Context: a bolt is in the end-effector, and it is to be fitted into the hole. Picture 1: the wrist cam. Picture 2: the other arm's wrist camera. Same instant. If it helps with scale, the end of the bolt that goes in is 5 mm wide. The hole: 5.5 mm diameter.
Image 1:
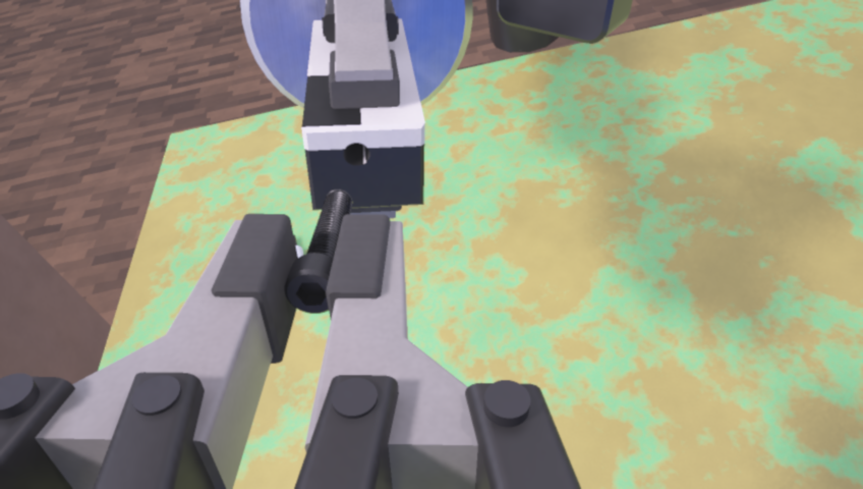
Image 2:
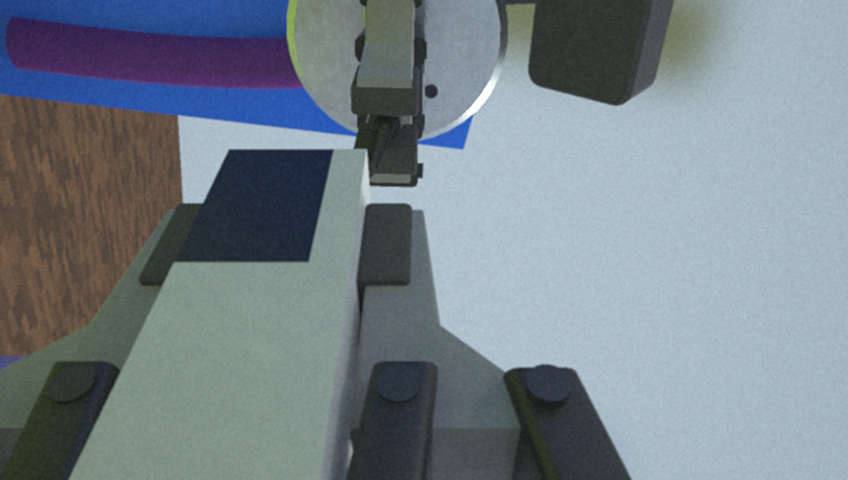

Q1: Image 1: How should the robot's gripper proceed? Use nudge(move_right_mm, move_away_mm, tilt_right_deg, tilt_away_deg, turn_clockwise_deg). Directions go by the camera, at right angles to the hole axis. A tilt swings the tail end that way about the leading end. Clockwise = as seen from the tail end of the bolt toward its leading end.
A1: nudge(3.5, 2.6, 7, 7, 0)
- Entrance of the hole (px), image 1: (356,154)
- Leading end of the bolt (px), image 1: (339,201)
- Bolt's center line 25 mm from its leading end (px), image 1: (315,282)
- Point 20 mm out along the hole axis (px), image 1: (358,210)
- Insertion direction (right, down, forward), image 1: [-0.11, -0.63, 0.77]
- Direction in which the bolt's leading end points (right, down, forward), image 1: [0.01, -0.53, 0.85]
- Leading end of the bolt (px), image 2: (362,169)
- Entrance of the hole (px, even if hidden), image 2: (334,220)
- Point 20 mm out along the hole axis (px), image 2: (346,156)
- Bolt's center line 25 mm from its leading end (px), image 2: (385,121)
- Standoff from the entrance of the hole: 20.7 mm
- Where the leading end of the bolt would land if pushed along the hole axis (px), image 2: (352,236)
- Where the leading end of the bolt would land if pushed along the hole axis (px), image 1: (339,143)
